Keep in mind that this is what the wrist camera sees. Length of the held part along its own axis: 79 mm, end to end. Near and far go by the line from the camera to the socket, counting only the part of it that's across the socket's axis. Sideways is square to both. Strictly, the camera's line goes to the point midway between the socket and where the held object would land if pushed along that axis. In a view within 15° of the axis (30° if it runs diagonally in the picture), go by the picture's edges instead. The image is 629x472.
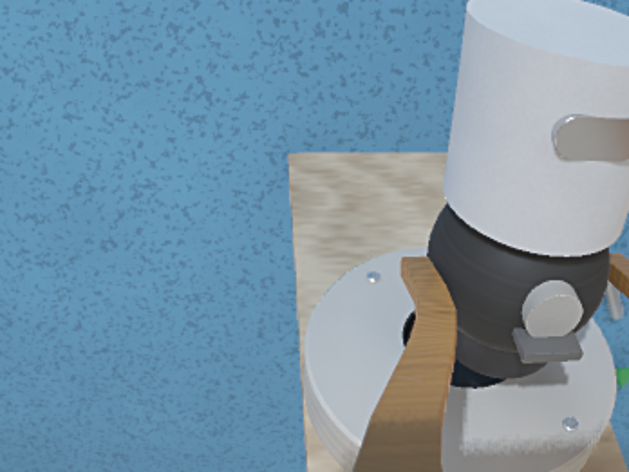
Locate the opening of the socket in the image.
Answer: (463, 340)
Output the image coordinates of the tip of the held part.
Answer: (497, 336)
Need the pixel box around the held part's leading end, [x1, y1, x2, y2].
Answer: [442, 299, 550, 378]
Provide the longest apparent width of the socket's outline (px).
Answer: 118
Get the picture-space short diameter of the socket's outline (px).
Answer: 85
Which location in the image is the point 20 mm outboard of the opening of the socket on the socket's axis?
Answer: (477, 283)
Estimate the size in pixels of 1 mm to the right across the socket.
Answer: 3.8
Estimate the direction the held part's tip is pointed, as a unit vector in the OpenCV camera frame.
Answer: [0.02, 0.76, 0.65]
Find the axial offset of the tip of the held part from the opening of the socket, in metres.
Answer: 0.010
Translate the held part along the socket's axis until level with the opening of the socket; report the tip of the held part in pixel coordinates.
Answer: (488, 363)
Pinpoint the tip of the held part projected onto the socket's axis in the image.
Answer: (470, 313)
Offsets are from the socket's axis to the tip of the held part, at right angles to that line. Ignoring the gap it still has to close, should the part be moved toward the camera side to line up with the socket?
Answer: No
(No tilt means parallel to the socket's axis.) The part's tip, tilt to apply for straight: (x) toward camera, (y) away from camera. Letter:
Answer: y
